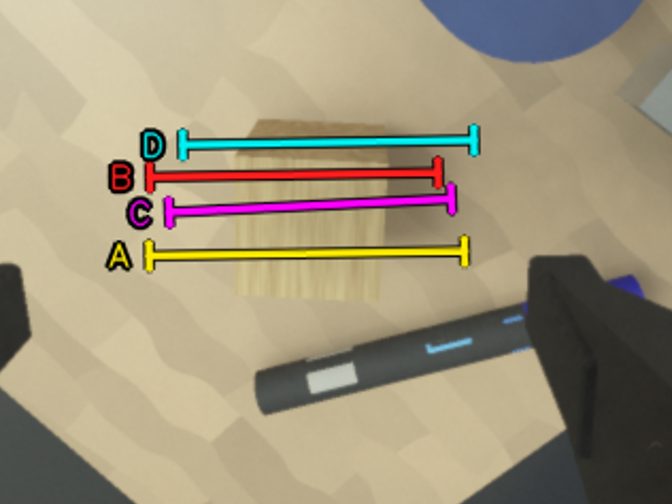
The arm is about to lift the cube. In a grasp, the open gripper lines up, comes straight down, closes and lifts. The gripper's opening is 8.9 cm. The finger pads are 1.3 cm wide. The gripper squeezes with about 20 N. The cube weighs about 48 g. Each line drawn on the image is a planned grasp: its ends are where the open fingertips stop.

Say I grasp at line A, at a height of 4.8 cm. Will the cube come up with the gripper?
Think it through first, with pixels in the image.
Open fingertips: [149, 255] and [464, 251]
Way in: clear.
Between the pads: nothing. They close 0.5 cm short of it.
Answer: No
